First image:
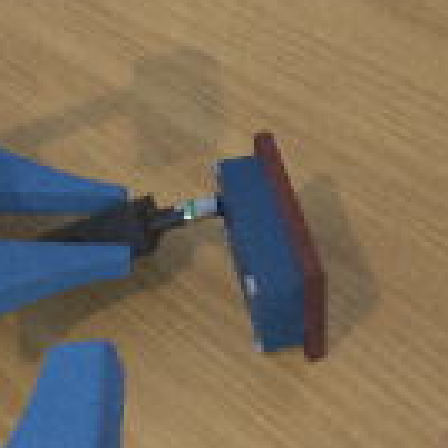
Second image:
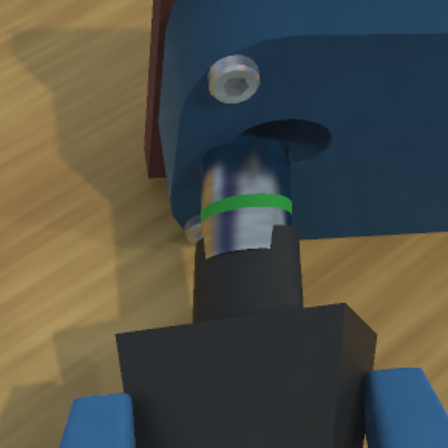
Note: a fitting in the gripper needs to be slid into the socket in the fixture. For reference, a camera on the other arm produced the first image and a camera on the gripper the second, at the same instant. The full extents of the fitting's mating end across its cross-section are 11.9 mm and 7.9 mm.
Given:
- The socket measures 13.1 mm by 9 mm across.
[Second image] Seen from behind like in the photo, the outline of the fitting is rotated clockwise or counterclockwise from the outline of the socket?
counterclockwise

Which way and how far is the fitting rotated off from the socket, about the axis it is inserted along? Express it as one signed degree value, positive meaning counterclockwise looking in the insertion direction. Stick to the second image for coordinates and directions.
+33.0°

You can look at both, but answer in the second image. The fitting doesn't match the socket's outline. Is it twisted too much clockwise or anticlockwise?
anticlockwise

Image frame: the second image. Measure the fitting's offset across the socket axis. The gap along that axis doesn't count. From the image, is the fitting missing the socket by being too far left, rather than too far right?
Yes

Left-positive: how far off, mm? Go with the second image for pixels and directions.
4.8 mm

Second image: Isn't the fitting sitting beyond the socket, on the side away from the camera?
No

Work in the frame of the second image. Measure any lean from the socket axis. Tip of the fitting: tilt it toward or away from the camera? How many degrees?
Away, 9.0°

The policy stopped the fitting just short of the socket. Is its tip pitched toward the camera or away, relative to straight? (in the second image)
Its tip is pitched toward the camera.

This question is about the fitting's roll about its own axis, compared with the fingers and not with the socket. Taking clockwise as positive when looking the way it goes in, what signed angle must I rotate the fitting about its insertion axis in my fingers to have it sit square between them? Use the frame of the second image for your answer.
23.4°

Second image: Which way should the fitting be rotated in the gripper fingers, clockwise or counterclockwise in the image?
Clockwise

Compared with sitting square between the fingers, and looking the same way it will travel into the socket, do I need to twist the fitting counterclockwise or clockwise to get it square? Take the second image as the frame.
clockwise

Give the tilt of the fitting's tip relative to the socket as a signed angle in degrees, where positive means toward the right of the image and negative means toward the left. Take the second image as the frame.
+9.8°
